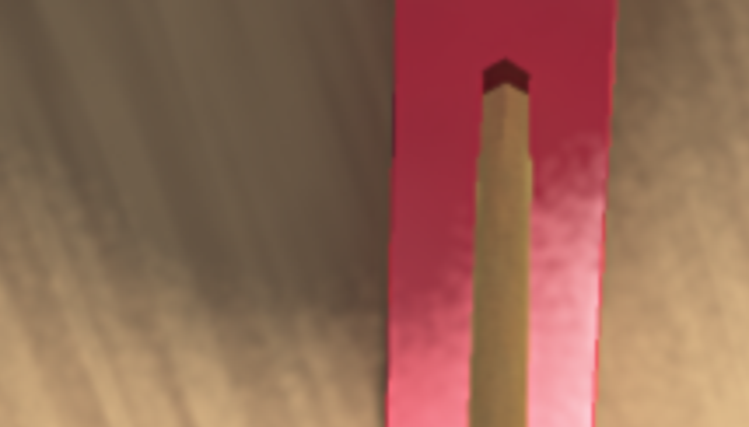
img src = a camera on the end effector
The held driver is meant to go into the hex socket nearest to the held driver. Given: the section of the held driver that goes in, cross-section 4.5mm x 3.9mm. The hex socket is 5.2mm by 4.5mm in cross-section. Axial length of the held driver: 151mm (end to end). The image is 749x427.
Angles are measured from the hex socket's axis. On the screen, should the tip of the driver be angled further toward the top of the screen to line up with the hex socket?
No
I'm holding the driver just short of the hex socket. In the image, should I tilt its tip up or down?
Down
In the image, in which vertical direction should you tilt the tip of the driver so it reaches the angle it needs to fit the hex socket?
Down
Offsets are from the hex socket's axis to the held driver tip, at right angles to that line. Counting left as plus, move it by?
0.6 mm
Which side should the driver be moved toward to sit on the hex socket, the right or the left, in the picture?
left
